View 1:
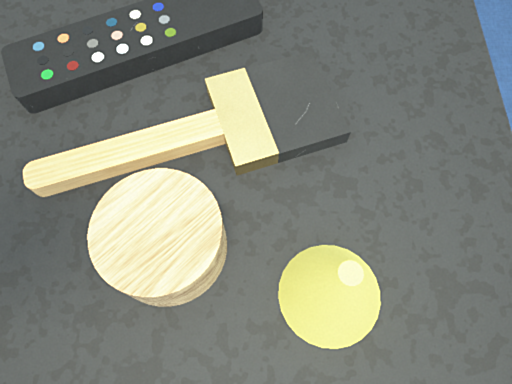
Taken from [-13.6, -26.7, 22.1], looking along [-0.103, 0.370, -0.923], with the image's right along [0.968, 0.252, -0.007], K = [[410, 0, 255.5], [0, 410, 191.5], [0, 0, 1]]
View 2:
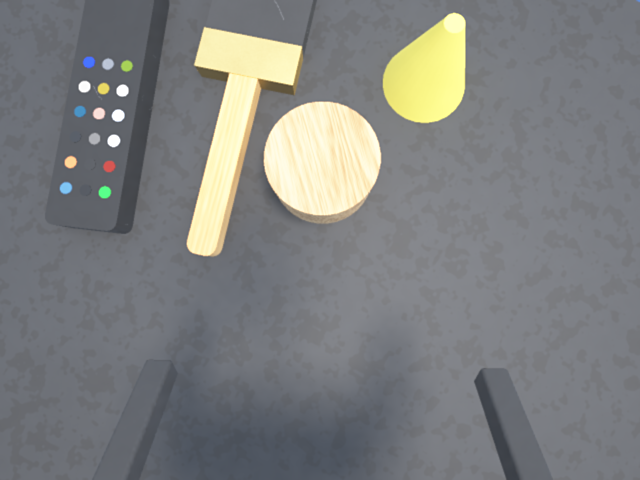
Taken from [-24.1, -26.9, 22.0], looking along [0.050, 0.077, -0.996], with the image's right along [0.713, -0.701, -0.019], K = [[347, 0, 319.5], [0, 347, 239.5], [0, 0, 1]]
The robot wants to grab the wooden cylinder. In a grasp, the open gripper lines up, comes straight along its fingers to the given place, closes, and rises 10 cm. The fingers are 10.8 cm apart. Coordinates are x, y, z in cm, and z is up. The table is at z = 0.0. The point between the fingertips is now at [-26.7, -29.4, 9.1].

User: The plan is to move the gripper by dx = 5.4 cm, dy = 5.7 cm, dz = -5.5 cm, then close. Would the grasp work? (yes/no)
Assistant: no

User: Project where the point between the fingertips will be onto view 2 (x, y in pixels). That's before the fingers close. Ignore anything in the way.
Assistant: [322, 190]

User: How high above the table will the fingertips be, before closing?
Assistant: 3.7 cm

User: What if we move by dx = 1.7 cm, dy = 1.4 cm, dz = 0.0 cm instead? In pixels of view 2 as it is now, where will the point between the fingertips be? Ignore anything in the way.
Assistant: [330, 307]

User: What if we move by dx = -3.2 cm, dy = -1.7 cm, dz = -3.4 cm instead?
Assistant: [301, 428]

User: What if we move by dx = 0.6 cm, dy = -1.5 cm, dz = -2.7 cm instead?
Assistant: [360, 368]

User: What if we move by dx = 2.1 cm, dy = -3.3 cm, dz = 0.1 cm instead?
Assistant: [433, 397]
